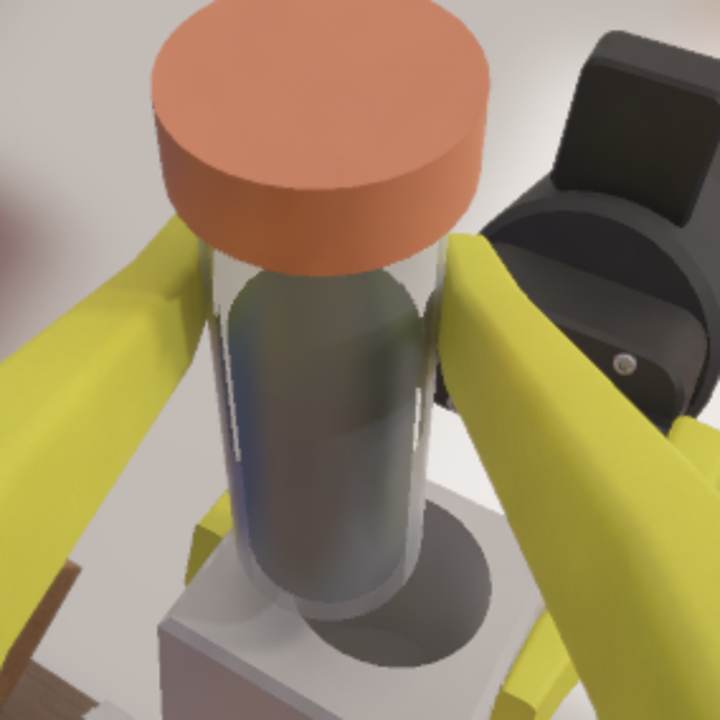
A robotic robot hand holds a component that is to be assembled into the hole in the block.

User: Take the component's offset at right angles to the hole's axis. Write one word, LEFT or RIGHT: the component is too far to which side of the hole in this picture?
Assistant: LEFT
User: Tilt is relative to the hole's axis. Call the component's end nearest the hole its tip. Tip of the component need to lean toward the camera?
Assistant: Yes
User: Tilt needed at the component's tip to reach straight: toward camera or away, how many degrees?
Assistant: Toward, 8°
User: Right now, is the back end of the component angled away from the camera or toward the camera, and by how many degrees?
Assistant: Toward the camera, 8 degrees
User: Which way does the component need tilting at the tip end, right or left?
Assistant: Left
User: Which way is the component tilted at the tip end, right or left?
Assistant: Right
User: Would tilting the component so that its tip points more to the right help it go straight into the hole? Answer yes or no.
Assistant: no
